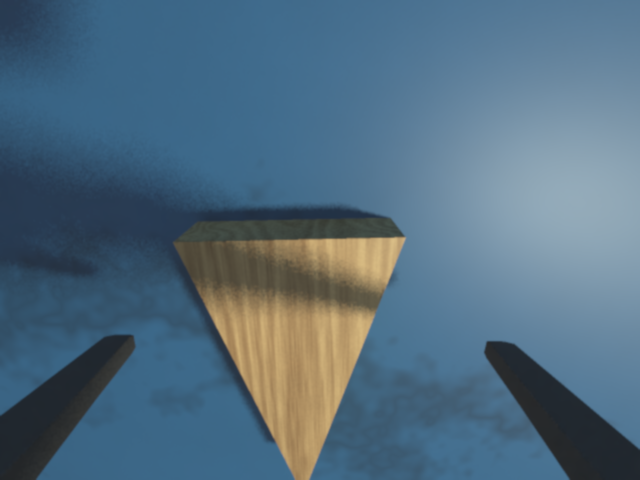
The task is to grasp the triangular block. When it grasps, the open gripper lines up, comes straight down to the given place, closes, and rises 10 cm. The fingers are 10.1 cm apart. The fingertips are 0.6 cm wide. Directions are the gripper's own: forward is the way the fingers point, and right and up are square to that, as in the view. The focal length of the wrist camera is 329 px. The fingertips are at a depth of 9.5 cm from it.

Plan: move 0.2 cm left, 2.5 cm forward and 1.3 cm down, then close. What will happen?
It's held firmly, and lifts cleanly.

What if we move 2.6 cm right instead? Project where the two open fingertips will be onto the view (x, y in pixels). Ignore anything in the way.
(226, 342) and (573, 348)

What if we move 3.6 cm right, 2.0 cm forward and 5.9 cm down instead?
(274, 433) and (520, 436)

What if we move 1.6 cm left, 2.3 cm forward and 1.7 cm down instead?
(129, 340) and (403, 344)

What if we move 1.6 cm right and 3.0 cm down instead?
(202, 420) and (517, 424)

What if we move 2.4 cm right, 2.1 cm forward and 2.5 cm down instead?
(240, 363) and (507, 367)

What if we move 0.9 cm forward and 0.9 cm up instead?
(145, 298) and (476, 304)
